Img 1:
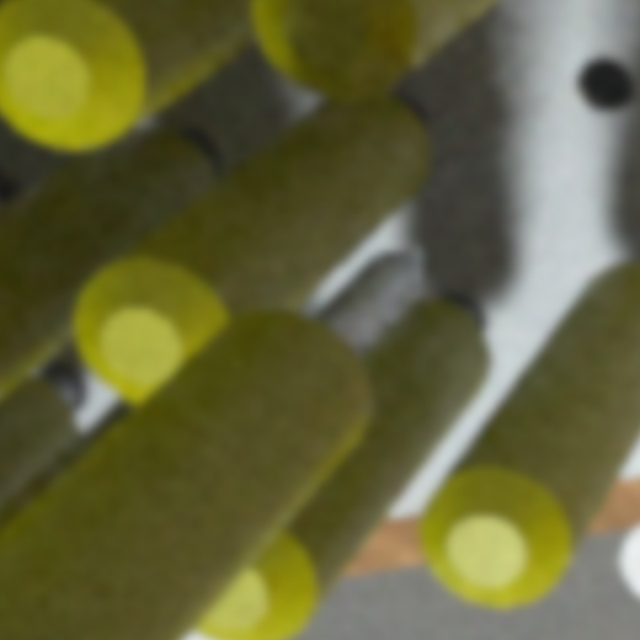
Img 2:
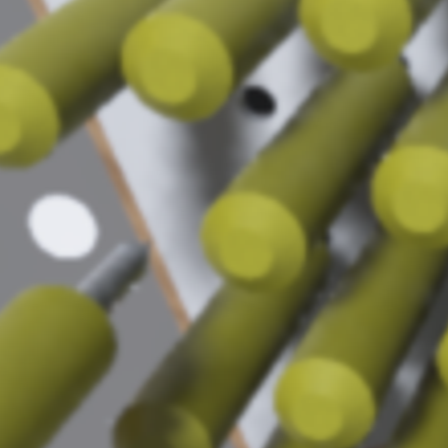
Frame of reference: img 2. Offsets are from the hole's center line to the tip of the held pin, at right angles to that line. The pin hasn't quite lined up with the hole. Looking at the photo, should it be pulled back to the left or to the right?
It should be pulled back to the left.

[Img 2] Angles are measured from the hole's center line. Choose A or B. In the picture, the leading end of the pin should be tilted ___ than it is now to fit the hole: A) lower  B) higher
B

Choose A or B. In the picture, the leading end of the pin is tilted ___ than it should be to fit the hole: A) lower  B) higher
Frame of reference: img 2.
A

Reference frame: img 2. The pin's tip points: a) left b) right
a

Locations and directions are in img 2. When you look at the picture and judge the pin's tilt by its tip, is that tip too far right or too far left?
The tip is too far left.
